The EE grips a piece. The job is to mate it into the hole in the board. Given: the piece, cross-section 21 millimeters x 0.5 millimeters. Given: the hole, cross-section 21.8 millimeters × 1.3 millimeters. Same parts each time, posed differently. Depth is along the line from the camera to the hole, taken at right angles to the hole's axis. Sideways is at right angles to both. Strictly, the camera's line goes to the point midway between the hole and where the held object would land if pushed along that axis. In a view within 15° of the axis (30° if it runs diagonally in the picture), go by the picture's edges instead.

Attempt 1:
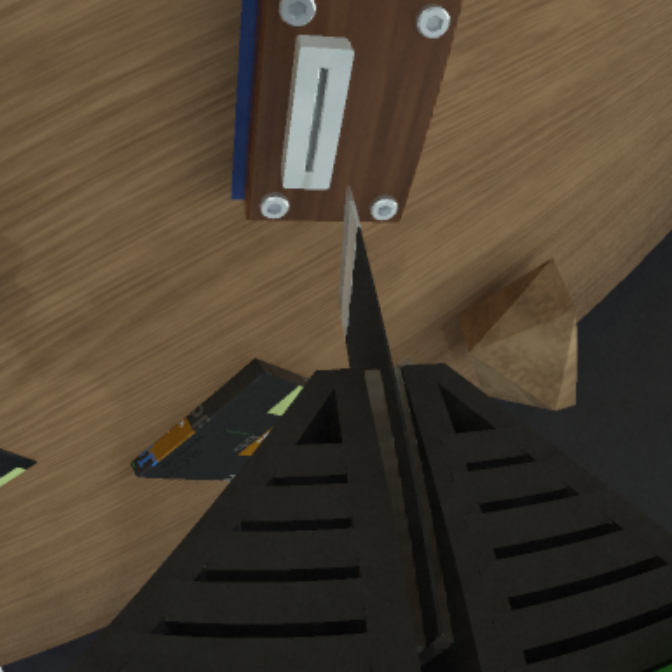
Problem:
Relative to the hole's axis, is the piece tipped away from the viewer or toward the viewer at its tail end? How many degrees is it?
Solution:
Toward, 8°
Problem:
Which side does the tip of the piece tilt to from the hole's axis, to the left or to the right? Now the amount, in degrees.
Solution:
Right, 1°
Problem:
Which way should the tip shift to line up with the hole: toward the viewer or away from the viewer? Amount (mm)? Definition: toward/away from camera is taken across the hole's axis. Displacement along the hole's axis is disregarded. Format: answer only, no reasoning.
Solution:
Toward, 6 mm
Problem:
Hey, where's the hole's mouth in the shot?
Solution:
(316, 124)

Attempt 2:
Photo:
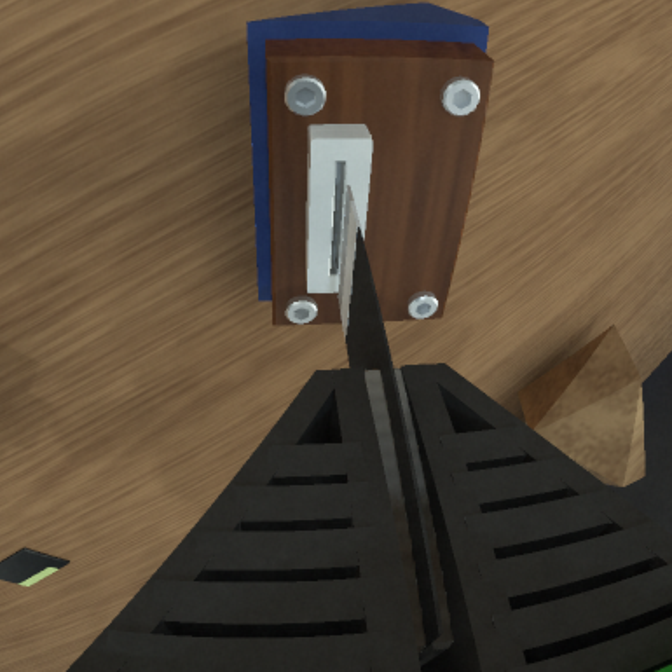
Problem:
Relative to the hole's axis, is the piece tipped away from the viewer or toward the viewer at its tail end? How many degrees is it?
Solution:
0°
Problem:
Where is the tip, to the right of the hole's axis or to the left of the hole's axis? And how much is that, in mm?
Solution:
0 mm
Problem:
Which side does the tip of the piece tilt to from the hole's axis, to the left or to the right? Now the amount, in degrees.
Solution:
0°
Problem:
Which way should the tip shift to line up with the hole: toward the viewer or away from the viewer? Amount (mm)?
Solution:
0 mm
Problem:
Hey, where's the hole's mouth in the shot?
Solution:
(337, 223)

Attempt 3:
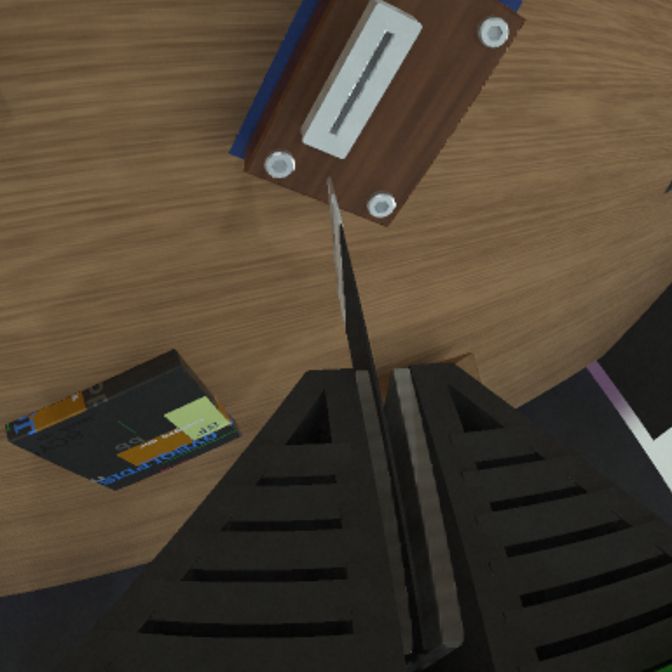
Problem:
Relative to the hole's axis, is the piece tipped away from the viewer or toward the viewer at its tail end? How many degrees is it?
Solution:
Away, 3°
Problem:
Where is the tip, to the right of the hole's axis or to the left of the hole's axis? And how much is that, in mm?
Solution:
Left, 10 mm
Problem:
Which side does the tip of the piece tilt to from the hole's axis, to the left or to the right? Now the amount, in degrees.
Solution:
Left, 2°
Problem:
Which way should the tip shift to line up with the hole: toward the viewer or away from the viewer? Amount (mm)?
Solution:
Toward, 10 mm
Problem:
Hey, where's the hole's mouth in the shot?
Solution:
(360, 85)

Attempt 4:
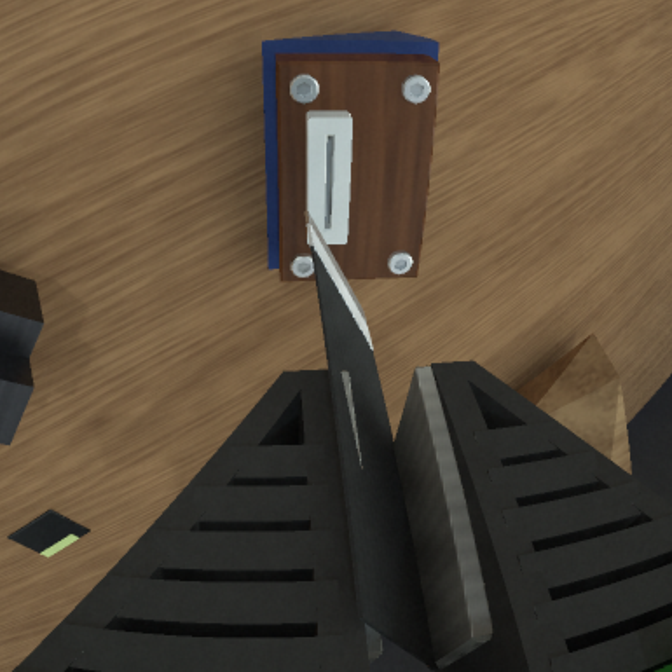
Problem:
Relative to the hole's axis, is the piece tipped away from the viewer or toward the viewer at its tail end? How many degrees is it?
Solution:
0°
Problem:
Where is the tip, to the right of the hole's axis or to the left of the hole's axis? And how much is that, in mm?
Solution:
Left, 2 mm
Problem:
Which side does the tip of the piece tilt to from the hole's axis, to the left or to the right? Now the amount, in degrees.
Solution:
0°
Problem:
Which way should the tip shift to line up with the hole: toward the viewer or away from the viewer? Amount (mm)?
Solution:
Away, 3 mm
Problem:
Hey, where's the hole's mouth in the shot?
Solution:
(329, 184)

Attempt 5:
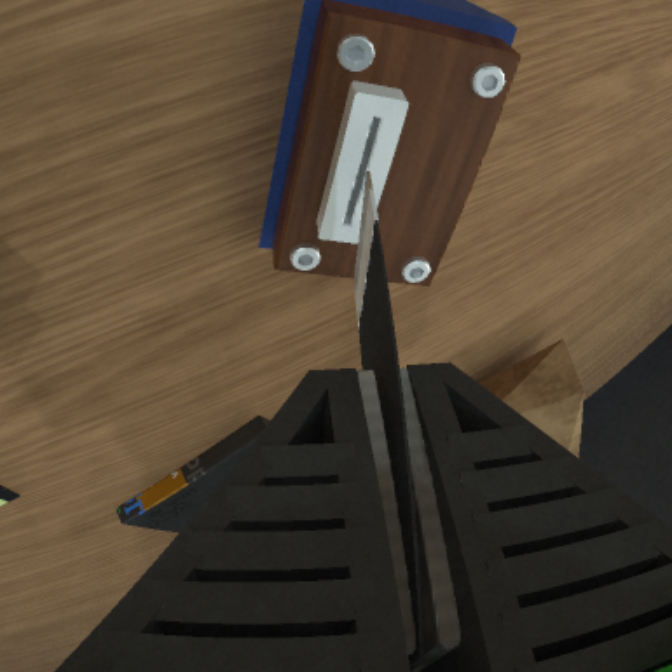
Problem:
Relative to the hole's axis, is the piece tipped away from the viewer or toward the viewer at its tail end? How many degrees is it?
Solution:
Away, 4°
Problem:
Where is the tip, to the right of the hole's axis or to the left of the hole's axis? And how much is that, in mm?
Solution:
Left, 2 mm
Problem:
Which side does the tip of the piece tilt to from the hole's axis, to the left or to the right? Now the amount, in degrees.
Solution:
Right, 4°
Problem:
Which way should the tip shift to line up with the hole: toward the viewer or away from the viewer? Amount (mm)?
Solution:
Away, 1 mm
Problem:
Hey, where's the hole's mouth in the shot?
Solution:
(361, 175)

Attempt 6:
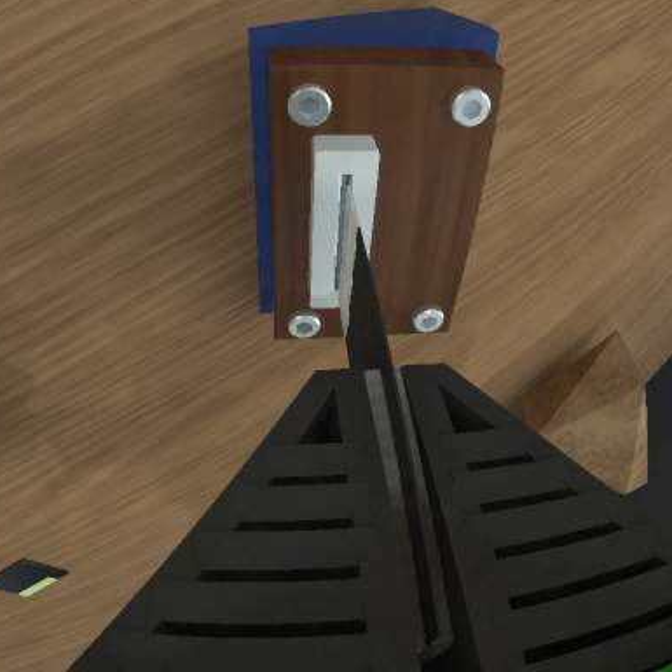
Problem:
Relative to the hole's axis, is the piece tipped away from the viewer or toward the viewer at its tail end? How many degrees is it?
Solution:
0°
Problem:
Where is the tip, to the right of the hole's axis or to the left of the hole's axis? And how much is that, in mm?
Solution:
0 mm
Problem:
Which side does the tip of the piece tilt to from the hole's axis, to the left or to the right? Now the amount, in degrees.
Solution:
0°
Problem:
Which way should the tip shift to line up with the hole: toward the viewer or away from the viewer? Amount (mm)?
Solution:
0 mm
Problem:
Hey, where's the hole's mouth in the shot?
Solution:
(342, 237)

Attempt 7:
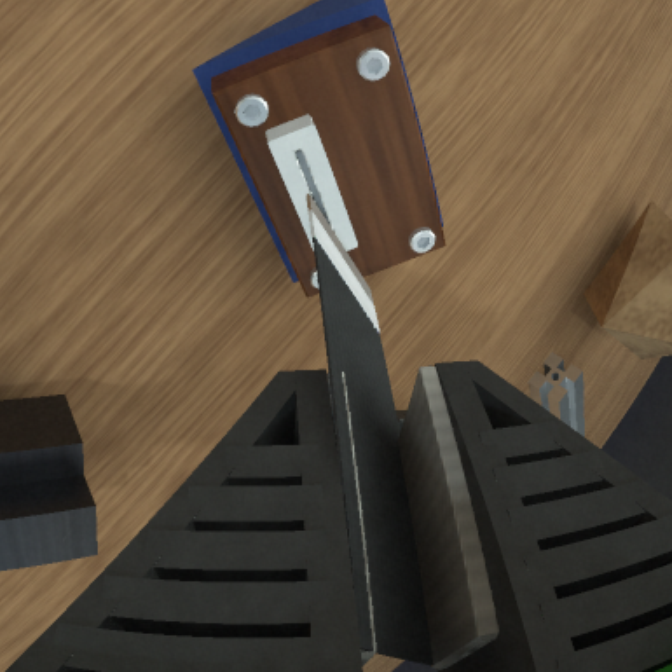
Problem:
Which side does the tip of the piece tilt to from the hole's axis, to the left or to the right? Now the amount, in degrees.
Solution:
Right, 5°
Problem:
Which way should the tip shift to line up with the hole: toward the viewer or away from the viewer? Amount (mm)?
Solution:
Away, 6 mm
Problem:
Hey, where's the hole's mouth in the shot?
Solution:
(316, 198)

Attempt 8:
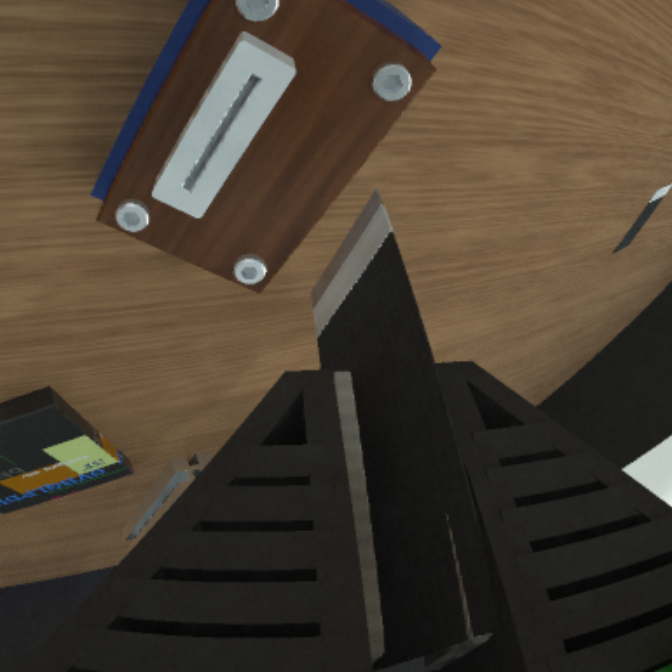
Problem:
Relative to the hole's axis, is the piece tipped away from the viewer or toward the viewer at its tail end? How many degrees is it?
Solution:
0°
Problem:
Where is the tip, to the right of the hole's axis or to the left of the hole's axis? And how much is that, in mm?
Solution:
Right, 17 mm
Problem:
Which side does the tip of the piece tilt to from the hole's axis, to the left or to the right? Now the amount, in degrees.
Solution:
Left, 1°
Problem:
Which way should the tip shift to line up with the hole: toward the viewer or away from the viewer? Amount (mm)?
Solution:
Toward, 15 mm
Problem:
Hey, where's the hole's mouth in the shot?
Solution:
(218, 136)
